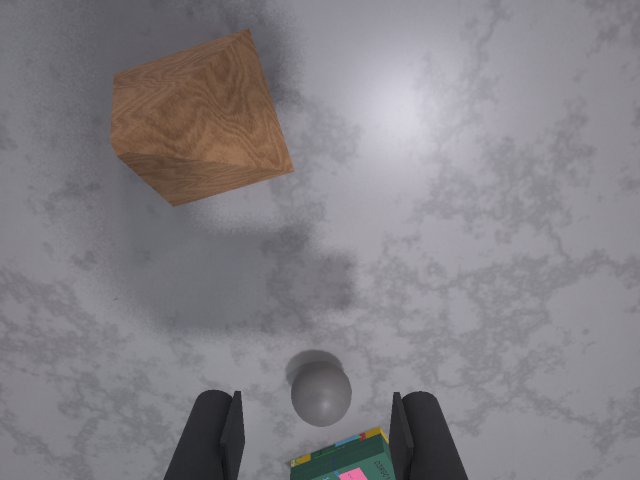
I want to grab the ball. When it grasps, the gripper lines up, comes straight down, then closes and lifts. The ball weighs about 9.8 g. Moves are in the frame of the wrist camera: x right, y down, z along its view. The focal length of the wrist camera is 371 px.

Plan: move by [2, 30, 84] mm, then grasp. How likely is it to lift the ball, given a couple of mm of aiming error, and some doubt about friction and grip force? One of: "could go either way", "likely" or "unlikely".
likely

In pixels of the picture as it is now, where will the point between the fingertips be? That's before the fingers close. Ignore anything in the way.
[321, 397]

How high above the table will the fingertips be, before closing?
18 mm

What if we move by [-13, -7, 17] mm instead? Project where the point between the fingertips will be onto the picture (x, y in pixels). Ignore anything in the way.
[278, 370]

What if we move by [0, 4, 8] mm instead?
[316, 416]

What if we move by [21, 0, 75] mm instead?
[361, 343]

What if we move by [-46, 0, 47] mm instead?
[205, 362]

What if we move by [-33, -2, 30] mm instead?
[228, 373]

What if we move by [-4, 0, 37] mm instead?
[307, 370]

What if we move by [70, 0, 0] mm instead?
[563, 418]
